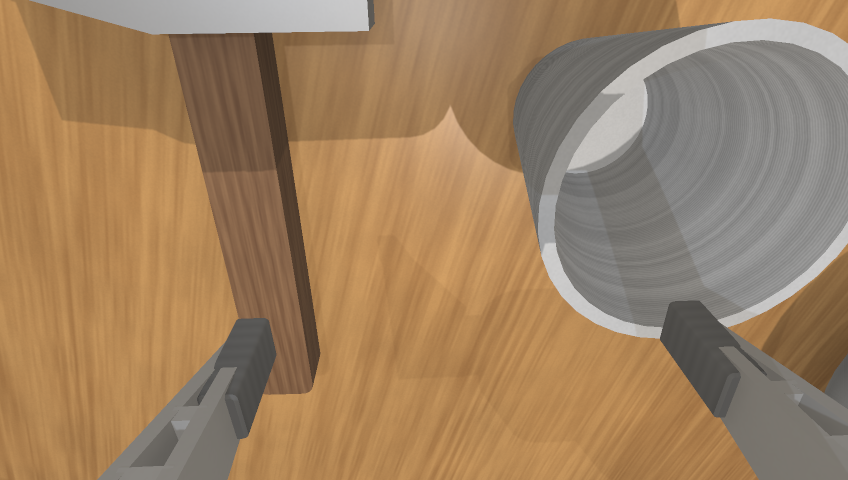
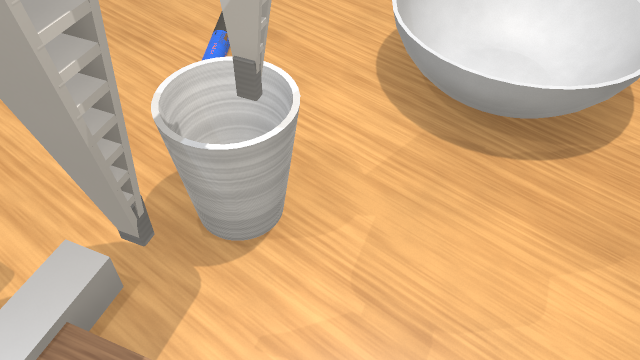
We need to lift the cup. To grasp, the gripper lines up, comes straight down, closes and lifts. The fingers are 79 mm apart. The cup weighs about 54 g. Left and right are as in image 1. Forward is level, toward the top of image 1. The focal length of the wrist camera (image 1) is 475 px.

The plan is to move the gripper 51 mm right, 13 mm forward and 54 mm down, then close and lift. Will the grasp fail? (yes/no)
no

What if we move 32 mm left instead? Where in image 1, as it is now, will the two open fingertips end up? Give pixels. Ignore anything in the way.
[109, 340] and [504, 323]

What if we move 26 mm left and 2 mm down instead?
[146, 334] and [535, 318]
